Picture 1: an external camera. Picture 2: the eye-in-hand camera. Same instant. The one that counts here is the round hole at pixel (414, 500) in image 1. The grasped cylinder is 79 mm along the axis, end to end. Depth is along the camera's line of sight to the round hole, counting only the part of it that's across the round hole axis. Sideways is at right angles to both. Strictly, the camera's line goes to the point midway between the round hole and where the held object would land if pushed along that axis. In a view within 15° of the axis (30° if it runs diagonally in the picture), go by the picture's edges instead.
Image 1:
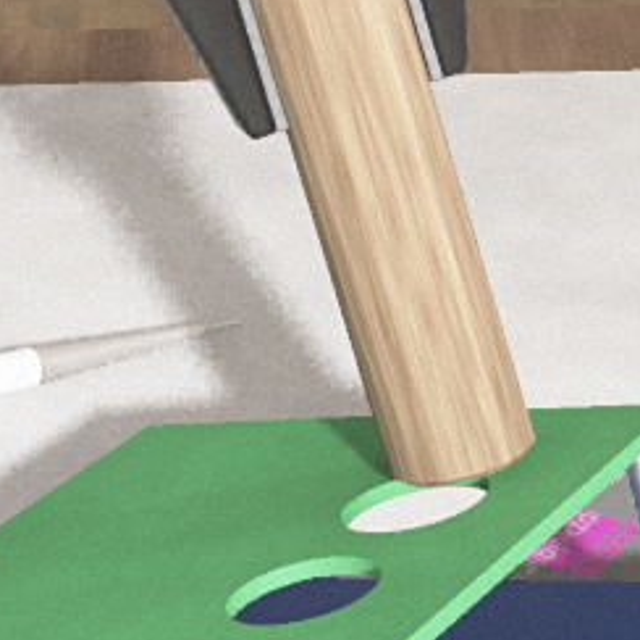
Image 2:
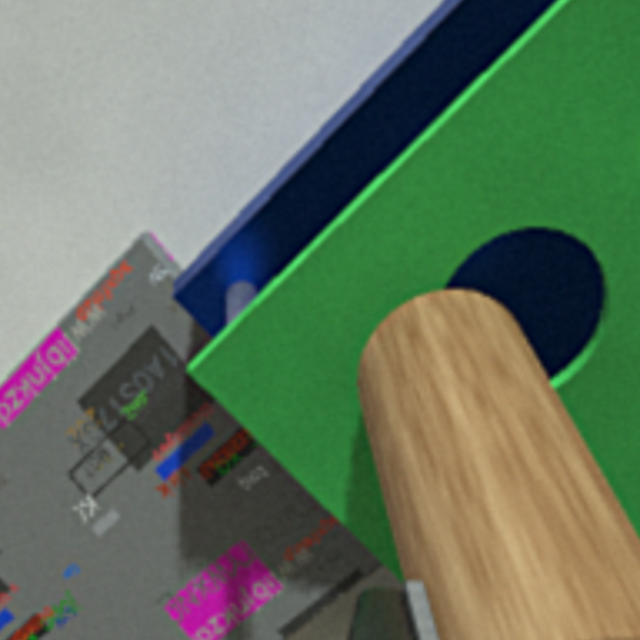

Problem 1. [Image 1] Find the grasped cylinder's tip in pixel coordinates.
(463, 461)
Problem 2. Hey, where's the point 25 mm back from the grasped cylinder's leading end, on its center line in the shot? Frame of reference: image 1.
(417, 307)
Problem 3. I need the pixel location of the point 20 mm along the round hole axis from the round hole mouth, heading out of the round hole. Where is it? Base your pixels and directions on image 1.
(378, 376)
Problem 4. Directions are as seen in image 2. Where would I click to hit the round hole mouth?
(521, 317)
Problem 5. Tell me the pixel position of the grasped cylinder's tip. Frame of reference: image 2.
(439, 371)
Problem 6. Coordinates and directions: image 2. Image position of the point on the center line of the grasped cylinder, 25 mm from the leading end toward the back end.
(473, 456)
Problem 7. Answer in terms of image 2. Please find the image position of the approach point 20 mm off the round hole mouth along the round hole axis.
(555, 375)
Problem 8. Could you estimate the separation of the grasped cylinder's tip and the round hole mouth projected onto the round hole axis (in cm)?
0.1
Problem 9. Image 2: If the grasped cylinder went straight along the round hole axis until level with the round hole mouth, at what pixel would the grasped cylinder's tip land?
(438, 367)
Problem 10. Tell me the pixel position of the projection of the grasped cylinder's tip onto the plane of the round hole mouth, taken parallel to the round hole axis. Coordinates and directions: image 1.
(466, 469)
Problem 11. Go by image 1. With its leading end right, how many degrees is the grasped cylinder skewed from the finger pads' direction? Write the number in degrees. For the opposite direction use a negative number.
0
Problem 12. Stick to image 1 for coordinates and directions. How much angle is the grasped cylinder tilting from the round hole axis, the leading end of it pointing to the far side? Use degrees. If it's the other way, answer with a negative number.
-1
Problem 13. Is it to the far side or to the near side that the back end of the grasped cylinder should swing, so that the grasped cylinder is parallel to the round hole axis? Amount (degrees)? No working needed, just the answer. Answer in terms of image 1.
1° to the near side
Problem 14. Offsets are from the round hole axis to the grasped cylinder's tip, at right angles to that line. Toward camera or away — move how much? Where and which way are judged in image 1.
8 mm toward the camera.
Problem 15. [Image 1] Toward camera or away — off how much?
8 mm away from the camera.
